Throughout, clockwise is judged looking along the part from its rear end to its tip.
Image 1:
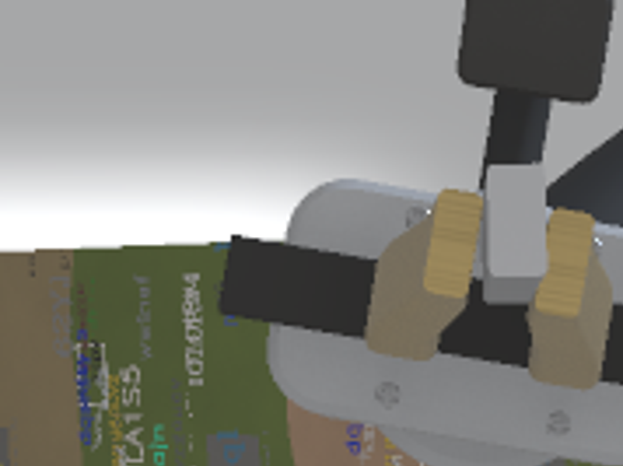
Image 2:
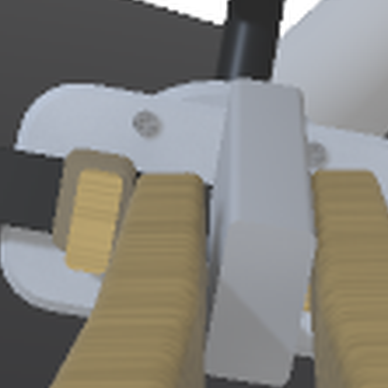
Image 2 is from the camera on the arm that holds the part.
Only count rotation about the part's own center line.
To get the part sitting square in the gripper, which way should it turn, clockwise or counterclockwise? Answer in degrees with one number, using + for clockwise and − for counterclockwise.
-11.2

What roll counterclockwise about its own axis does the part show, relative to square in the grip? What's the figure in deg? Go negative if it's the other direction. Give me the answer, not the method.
-11.2
